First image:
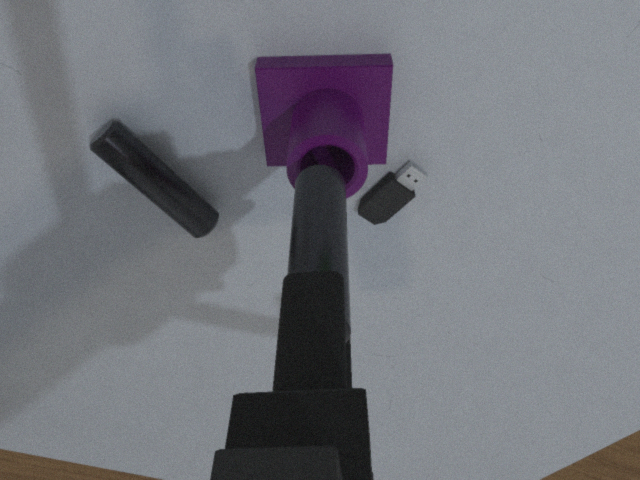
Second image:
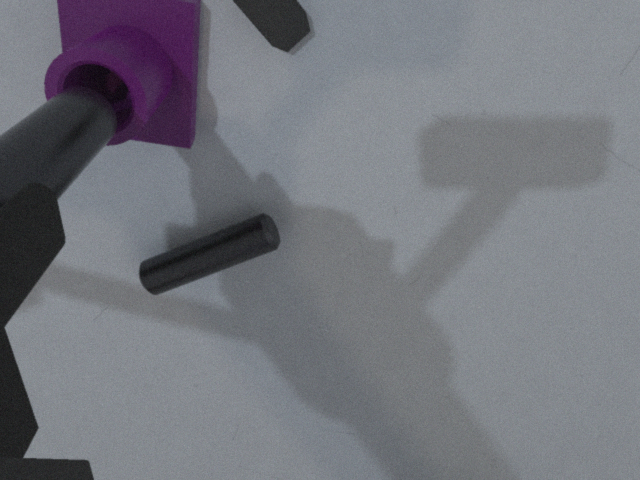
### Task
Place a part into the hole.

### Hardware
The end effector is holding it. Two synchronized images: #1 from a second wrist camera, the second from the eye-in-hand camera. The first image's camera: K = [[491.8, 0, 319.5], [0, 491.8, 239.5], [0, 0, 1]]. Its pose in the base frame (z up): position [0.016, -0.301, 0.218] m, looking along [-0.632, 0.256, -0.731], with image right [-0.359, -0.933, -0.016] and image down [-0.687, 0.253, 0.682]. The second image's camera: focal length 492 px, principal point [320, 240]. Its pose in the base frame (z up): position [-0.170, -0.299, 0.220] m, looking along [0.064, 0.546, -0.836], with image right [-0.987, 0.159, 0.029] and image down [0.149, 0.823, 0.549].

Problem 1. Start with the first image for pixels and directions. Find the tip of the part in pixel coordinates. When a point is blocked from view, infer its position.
[320, 182]

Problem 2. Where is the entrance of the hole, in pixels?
[327, 170]

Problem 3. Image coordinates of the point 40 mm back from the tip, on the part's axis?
[318, 254]

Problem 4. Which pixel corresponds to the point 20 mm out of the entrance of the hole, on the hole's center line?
[326, 201]

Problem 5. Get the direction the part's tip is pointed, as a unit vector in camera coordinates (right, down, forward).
[0.02, -0.68, 0.73]

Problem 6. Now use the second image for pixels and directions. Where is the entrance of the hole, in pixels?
[96, 99]

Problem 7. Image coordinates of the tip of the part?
[87, 115]

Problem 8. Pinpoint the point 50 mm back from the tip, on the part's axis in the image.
[11, 184]

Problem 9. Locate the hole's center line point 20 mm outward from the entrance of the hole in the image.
[73, 119]

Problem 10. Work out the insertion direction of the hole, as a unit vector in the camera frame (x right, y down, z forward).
[-0.03, -0.55, 0.84]

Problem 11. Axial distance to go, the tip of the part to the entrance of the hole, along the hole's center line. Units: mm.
8 mm

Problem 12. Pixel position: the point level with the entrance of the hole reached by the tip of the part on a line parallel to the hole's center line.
[96, 106]

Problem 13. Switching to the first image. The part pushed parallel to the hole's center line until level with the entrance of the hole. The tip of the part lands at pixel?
[320, 170]

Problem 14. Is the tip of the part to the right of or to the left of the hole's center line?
left
